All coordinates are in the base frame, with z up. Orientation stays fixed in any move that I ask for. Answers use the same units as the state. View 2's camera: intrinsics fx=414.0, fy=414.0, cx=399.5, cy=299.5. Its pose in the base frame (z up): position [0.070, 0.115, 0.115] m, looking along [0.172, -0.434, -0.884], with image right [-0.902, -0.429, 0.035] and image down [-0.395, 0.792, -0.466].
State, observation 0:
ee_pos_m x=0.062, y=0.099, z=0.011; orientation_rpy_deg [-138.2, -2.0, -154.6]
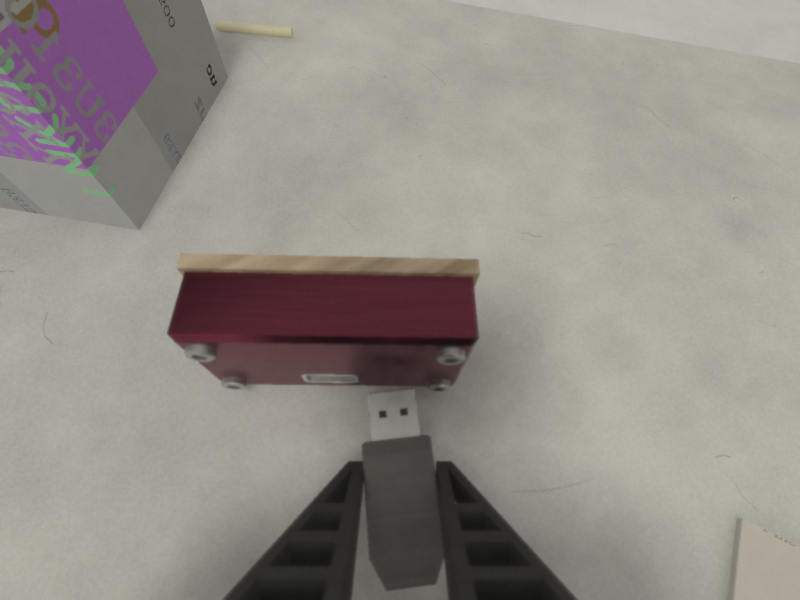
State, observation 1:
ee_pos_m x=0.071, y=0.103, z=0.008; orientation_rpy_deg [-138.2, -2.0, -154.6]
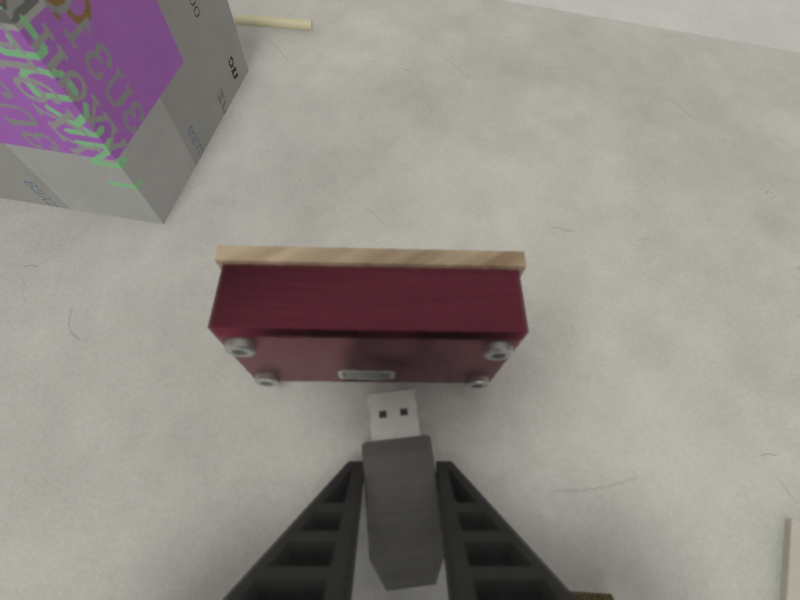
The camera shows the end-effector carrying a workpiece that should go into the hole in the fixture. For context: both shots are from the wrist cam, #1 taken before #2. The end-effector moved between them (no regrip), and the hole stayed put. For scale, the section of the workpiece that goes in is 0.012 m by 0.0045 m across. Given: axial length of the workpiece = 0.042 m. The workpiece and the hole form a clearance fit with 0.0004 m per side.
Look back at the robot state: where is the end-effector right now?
x=0.071, y=0.103, z=0.008

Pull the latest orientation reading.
[-138.2, -2.0, -154.6]

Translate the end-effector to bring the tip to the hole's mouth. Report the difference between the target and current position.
x=0.008, y=-0.001, z=0.001
